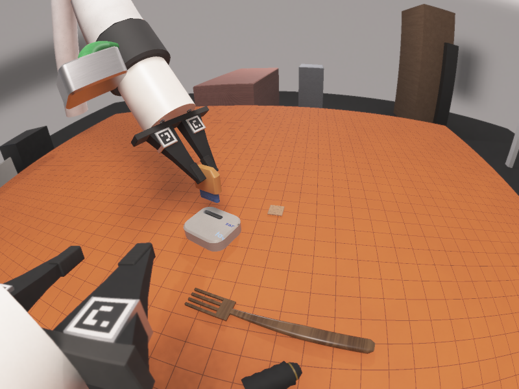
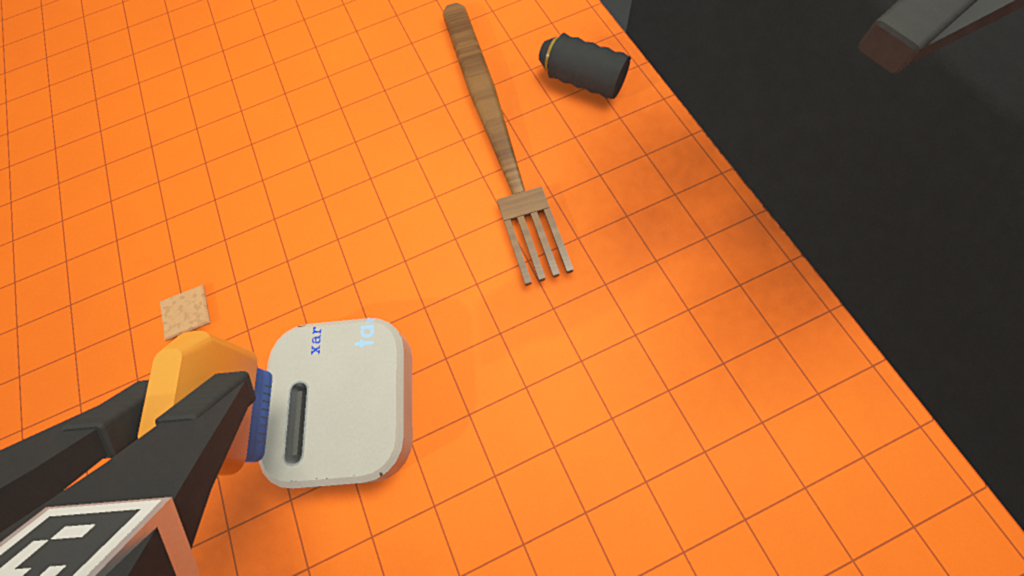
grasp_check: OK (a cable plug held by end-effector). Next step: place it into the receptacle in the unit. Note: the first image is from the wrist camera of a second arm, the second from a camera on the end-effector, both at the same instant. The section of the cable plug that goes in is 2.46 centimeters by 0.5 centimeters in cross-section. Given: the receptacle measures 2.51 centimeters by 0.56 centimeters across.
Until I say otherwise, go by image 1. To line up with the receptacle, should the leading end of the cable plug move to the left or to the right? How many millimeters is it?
0.0 mm

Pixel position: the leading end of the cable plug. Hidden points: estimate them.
(210,198)

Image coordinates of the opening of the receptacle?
(212,214)

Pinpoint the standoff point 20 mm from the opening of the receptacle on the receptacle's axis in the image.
(210,199)

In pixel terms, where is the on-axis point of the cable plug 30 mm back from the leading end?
(205,173)

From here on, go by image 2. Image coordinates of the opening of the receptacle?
(296,422)

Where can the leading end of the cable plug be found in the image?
(260,415)

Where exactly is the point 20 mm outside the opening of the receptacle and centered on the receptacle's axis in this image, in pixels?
(260,415)

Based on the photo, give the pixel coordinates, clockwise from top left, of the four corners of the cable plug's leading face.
(256,372), (274,370), (264,461), (246,462)

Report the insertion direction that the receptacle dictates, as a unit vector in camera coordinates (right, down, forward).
[0.07, 0.36, 0.93]

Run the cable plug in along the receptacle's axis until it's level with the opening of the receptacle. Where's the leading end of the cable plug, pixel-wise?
(296,422)

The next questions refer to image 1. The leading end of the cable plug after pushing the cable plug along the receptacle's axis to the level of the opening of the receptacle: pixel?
(212,214)
